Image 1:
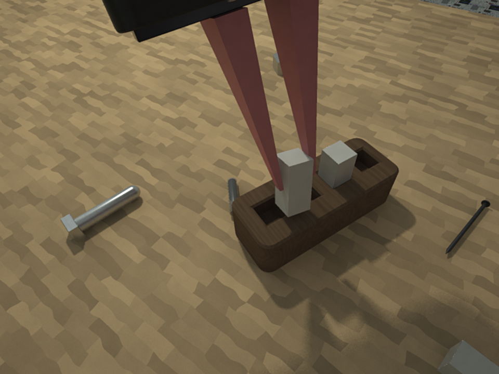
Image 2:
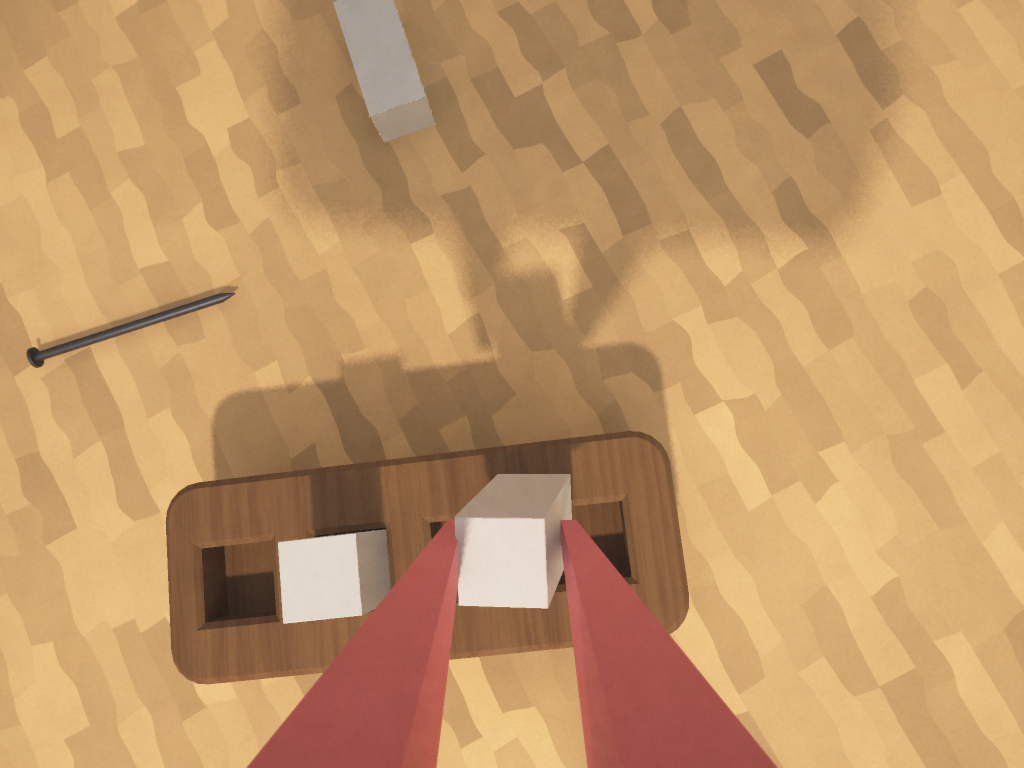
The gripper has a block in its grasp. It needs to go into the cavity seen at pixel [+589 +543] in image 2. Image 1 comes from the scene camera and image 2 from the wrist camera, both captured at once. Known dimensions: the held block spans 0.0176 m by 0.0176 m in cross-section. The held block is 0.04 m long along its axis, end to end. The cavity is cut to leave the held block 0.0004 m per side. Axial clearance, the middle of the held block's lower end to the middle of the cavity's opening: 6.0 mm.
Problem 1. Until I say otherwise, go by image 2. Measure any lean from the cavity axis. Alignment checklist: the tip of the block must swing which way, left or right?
left
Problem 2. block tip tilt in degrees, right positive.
6.5
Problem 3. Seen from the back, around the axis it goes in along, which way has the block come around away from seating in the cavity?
Clockwise
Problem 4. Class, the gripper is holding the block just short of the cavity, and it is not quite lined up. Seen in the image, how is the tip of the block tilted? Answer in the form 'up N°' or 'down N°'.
up 14.2°
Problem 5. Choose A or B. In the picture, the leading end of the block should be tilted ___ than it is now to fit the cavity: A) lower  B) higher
A
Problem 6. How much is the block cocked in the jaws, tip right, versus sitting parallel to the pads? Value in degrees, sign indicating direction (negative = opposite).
11.2
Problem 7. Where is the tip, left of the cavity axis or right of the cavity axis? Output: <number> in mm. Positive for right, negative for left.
-12.8
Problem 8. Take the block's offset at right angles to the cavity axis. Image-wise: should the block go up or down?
Down
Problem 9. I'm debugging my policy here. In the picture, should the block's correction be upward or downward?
Downward
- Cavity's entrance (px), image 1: (270, 209)
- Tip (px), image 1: (292, 206)
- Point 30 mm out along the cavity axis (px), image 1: (270, 182)
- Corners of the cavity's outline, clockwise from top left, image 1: (252, 207), (273, 195), (288, 212), (267, 225)
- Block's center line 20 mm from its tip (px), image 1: (293, 182)
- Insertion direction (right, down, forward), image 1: [0.04, 0.64, 0.77]
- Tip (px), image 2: (535, 510)
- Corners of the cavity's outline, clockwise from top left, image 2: (547, 509), (621, 500), (632, 577), (556, 585)
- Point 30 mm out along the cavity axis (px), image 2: (590, 549)
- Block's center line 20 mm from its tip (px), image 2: (519, 533)
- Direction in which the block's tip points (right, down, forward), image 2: [0.19, -0.10, 0.98]
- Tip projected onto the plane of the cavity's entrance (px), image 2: (536, 509)
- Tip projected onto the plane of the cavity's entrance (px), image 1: (291, 211)
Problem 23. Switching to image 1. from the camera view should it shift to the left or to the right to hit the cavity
to the left
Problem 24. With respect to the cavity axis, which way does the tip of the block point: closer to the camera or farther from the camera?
Closer
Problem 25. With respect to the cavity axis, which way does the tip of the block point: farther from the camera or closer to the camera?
Closer
